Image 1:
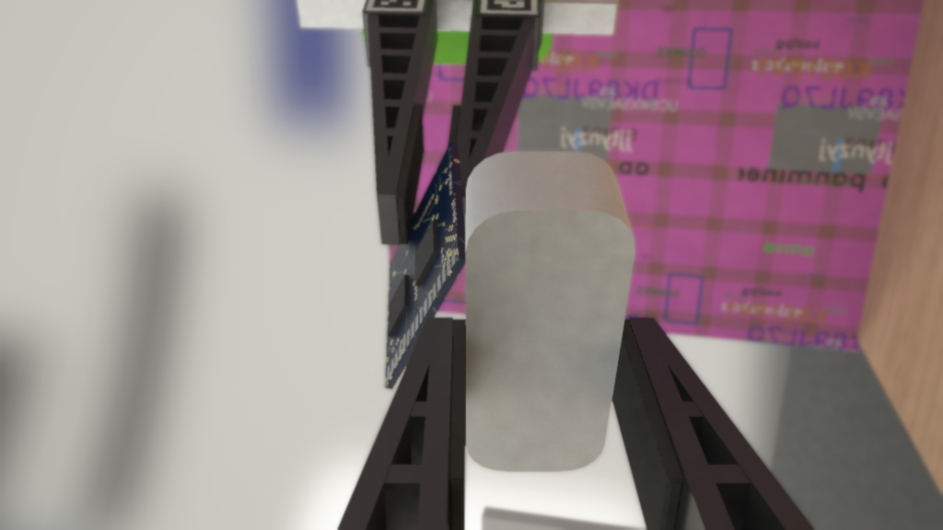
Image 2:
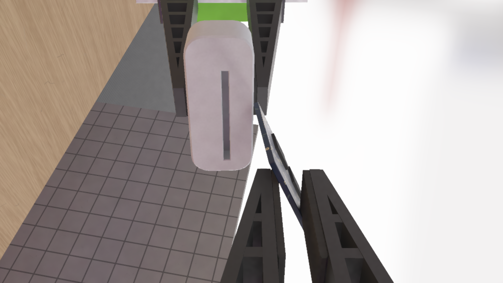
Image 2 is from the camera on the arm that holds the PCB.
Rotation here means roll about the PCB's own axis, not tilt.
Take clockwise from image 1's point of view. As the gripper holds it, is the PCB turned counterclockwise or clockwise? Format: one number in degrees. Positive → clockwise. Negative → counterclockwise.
24
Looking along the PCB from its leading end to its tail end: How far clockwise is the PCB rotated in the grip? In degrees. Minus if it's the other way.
24
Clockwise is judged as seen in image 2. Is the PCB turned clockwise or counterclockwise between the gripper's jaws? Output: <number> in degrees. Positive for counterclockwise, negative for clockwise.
24
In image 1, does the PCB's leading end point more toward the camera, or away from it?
Toward
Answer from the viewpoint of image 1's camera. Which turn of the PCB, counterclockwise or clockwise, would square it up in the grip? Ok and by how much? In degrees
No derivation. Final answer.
Counterclockwise, 24 degrees
